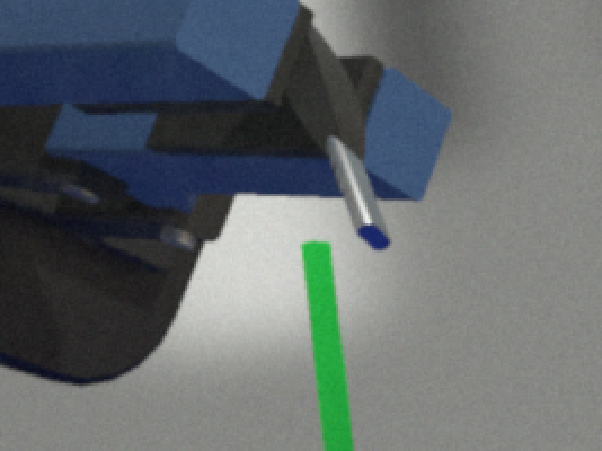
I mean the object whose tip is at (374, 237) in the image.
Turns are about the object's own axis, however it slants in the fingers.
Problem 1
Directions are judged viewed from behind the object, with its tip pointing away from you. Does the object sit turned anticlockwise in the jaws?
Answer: yes

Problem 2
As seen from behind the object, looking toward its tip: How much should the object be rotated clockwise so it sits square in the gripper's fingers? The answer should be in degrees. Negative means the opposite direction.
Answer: +10.0

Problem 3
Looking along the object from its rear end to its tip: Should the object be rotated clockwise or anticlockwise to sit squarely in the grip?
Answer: clockwise
